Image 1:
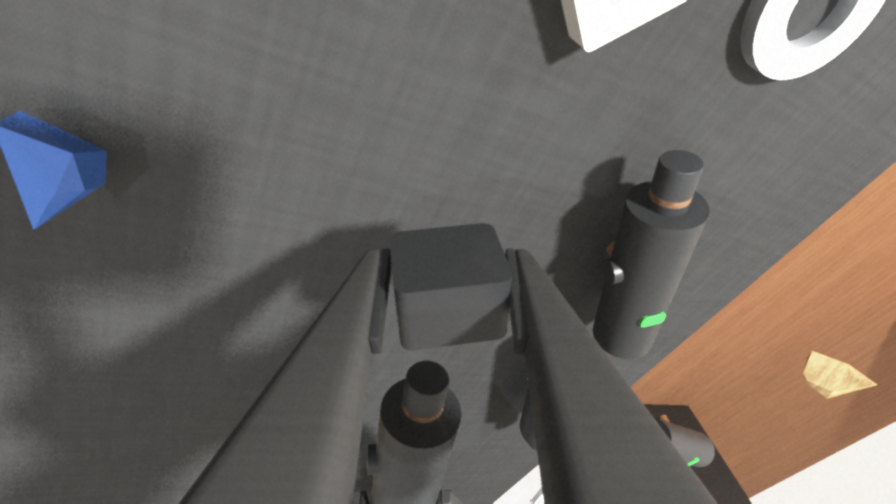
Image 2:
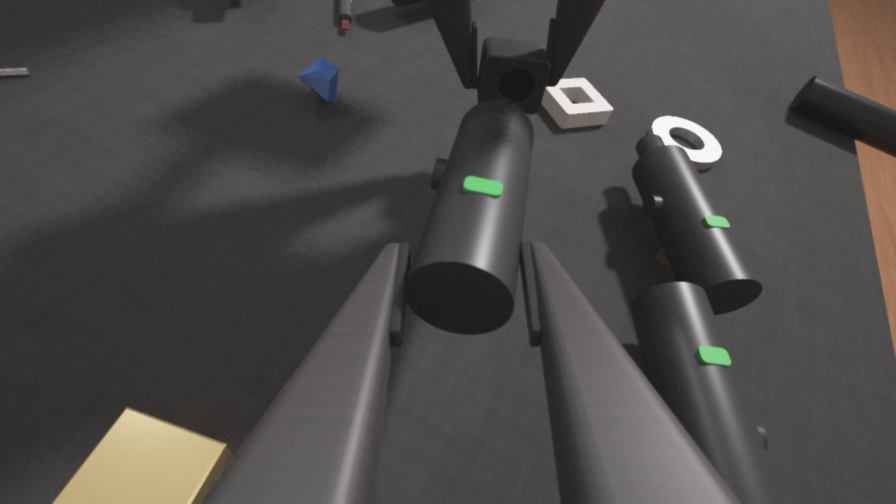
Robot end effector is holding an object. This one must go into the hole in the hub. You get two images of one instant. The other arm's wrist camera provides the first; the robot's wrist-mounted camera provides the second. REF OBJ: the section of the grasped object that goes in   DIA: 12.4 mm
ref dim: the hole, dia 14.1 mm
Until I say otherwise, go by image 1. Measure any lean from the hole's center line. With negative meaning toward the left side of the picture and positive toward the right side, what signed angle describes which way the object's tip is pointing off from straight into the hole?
+10°
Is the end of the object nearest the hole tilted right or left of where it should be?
right
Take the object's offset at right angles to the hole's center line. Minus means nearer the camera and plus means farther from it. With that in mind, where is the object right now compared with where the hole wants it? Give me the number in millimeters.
-1.5 mm
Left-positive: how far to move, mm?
-7.7 mm
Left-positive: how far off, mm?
7.7 mm
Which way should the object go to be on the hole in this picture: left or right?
right
